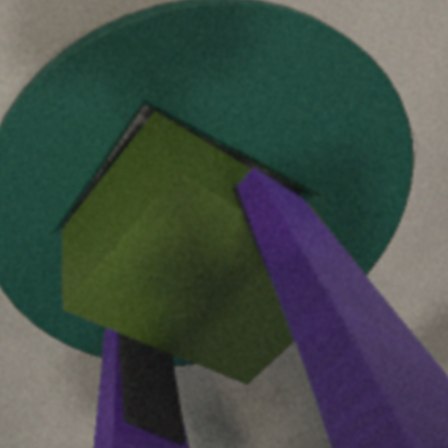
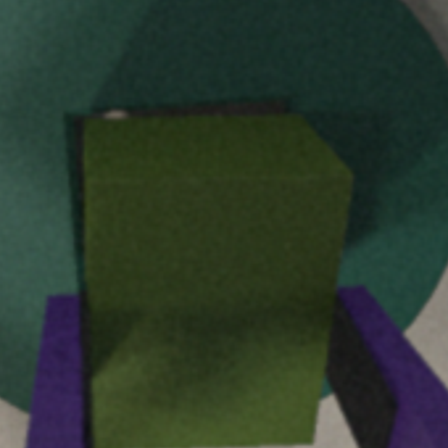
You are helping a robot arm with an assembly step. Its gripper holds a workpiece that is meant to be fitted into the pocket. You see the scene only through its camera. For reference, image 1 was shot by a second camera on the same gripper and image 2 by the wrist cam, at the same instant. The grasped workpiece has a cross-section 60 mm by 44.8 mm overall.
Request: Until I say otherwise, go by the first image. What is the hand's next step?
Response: Twist the workpiece 3 degrees anticlockwise, as seen from its back end. Then guide it straight in.
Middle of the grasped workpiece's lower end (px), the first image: (190, 218)
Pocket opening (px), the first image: (189, 215)
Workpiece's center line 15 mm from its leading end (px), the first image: (202, 253)
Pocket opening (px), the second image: (185, 238)
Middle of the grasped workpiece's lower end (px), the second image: (186, 242)
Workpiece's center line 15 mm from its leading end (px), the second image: (198, 280)
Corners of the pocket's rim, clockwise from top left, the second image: (73, 118), (293, 103), (282, 342), (91, 356)
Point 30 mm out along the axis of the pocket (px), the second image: (211, 322)
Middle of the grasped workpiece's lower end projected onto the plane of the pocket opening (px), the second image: (185, 239)
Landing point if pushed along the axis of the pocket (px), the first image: (189, 215)
